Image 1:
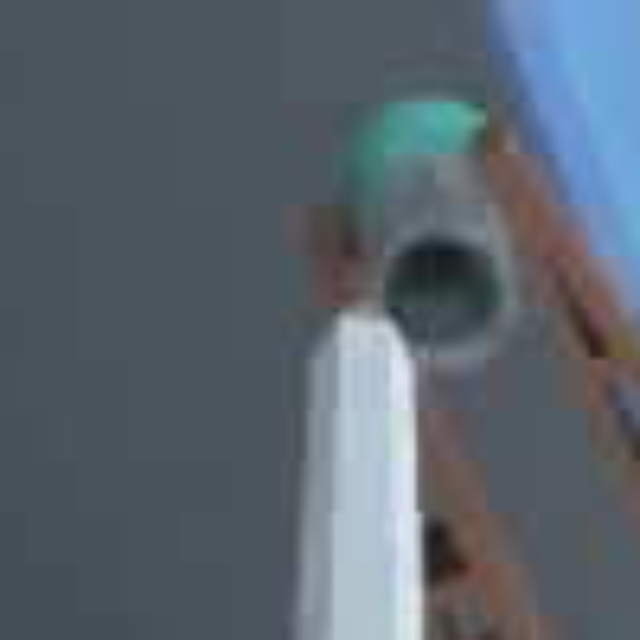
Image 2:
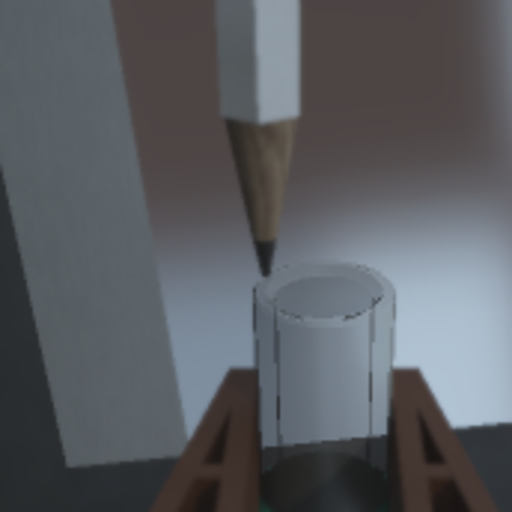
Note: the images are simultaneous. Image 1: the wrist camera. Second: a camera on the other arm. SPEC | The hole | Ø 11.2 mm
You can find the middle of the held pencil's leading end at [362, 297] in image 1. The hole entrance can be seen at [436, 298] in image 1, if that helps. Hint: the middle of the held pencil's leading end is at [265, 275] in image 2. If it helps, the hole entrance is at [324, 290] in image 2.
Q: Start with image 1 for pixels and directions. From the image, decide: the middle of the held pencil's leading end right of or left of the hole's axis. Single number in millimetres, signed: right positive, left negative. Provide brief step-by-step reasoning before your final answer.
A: Leading end at [362, 297], hole at [436, 298]
Gap along the axis ≈ 0.1 mm
Pushed straight in, it lands at [362, 297]
Its miss has a component of 74.2 px left
Scale that way ≈ 9.9 px/mm
Offset = 74.2 / 9.9 = 7.5 mm
Answer: -7.5
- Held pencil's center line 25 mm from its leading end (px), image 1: [361, 379]
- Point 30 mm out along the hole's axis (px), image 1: [443, 398]
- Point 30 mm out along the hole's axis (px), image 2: [324, 17]
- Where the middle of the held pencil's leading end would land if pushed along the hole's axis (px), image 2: [265, 276]
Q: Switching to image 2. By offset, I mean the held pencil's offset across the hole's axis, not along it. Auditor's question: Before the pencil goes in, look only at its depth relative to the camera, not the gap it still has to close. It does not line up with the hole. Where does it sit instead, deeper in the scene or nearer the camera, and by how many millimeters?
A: Deeper in the scene, 3.5 mm
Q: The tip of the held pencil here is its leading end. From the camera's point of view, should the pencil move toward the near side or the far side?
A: Toward the near side.
